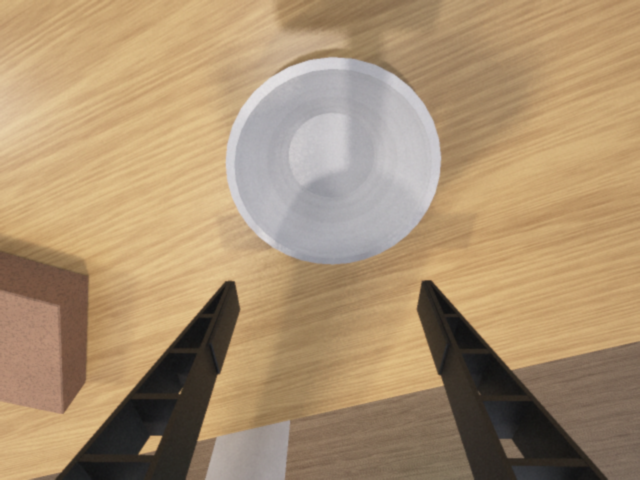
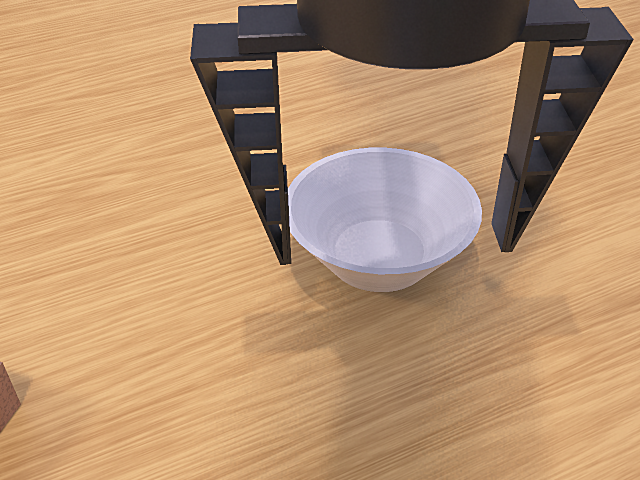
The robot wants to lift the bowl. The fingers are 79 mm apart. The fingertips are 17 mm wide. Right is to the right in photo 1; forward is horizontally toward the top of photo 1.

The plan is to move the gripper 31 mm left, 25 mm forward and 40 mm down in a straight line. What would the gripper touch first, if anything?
The bowl
